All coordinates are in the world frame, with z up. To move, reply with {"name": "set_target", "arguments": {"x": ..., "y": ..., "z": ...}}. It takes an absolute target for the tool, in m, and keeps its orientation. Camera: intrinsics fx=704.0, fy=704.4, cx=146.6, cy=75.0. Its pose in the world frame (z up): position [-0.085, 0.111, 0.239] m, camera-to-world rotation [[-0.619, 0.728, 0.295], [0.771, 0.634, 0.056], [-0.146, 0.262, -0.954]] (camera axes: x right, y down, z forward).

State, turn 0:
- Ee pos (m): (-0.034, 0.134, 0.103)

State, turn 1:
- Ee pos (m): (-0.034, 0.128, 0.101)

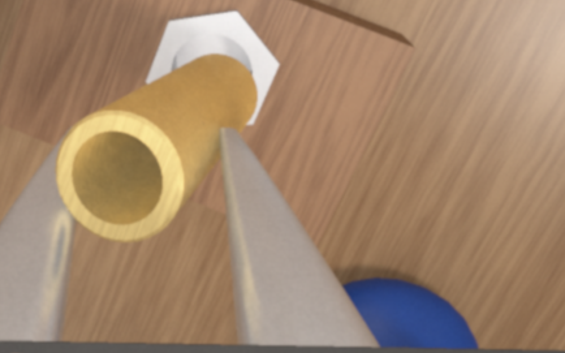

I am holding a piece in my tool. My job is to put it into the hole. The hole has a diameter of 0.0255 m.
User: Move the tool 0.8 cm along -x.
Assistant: {"name": "set_target", "arguments": {"x": -0.042, "y": 0.128, "z": 0.101}}
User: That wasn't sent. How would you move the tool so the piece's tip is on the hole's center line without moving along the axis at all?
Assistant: {"name": "set_target", "arguments": {"x": -0.032, "y": 0.126, "z": 0.101}}
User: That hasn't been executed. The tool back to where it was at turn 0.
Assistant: {"name": "set_target", "arguments": {"x": -0.034, "y": 0.134, "z": 0.103}}
